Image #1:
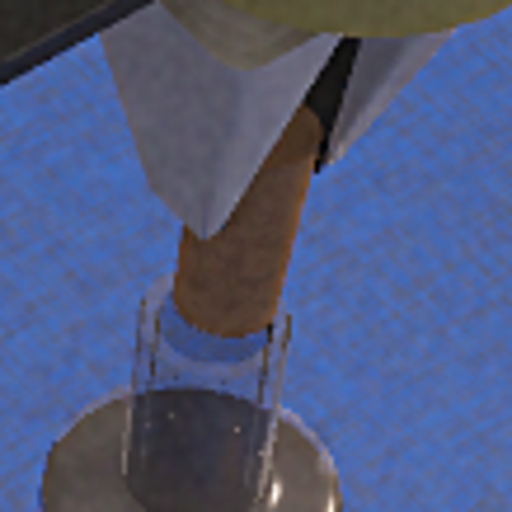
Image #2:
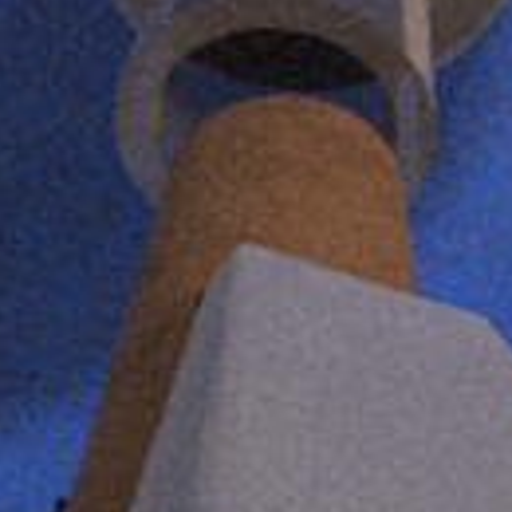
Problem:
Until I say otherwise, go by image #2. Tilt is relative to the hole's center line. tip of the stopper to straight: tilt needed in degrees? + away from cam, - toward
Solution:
-4°
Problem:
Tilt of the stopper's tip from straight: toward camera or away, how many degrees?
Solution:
Away, 4°
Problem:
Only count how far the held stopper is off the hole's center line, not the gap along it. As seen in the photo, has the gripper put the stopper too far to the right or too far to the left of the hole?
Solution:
It has put it too far to the right.
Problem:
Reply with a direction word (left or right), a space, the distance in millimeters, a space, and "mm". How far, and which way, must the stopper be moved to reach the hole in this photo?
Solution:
left 1.4 mm
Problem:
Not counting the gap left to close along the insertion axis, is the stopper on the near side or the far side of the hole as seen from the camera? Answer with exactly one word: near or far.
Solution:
far
